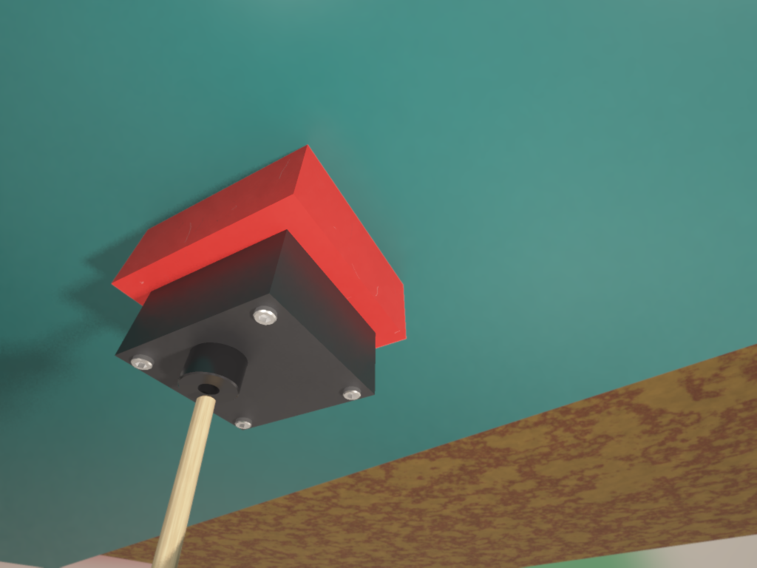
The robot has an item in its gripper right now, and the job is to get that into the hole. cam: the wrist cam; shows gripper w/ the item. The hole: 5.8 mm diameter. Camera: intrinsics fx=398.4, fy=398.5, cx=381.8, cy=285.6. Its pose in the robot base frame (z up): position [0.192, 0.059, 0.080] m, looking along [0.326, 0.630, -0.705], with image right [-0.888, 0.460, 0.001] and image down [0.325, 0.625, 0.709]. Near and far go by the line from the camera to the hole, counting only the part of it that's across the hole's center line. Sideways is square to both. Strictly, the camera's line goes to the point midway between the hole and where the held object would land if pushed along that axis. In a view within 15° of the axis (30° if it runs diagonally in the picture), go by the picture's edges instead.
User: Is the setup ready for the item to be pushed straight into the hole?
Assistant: No. Swing the item's back end 4° left and 3° to the far side, pivoting on its leading end. Move the item 3 mm to the near side. Then slide it straight in.

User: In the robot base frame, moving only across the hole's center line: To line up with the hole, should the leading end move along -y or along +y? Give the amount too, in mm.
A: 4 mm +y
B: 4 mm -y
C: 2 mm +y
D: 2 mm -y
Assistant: D

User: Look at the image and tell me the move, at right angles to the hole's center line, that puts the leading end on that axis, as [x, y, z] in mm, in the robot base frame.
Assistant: [-2.0, -1.8, 0.0]

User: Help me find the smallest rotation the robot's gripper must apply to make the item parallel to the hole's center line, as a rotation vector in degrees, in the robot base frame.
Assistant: [2, 5, 0]

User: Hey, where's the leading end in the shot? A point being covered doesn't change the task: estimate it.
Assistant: (206,398)

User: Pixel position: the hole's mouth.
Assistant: (208,389)

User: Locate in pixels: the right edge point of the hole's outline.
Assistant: (219,391)

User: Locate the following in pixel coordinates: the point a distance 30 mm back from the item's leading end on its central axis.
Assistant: (176,518)

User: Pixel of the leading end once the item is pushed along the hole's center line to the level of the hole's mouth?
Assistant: (208,394)

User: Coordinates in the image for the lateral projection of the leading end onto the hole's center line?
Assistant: (207,393)
